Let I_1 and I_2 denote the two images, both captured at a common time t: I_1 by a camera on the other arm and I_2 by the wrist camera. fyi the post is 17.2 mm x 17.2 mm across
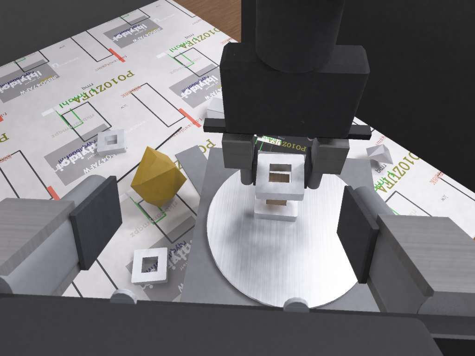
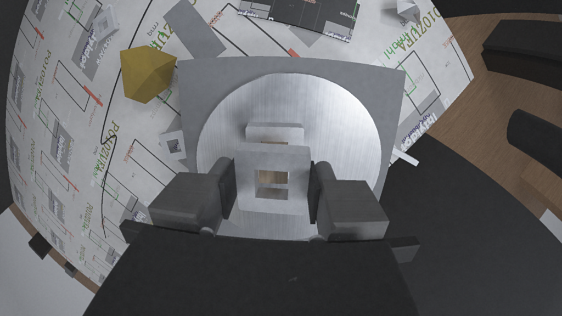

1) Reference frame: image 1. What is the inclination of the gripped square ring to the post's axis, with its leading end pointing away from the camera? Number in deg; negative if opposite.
+2
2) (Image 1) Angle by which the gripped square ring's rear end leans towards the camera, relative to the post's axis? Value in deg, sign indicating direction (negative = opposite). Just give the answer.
+2
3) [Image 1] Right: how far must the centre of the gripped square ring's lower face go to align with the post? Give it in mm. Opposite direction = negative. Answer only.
-0.4
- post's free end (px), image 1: [279, 181]
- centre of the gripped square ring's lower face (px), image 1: [280, 180]
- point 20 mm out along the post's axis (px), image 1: [281, 167]
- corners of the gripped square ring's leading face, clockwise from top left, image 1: [258, 161], [303, 162], [303, 201], [255, 199]
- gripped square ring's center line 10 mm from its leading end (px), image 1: [280, 173]
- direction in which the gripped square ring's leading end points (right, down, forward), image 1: [0.09, 0.54, 0.84]
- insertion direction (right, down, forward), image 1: [-0.01, 0.56, 0.83]
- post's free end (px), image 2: [273, 170]
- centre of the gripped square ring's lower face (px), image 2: [273, 174]
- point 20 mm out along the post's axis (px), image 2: [272, 190]
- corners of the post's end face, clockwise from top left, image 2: [258, 157], [288, 157], [287, 183], [258, 183]
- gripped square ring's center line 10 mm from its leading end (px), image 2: [271, 184]
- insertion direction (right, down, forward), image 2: [-0.01, -0.42, 0.91]
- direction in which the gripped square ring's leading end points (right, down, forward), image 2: [0.08, -0.44, 0.89]
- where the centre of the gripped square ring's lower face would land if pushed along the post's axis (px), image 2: [273, 172]
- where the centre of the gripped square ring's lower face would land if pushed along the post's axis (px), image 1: [279, 182]
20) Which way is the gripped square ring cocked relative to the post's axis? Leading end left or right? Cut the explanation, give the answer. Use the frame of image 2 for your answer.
right
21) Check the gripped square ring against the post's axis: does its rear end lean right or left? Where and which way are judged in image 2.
left
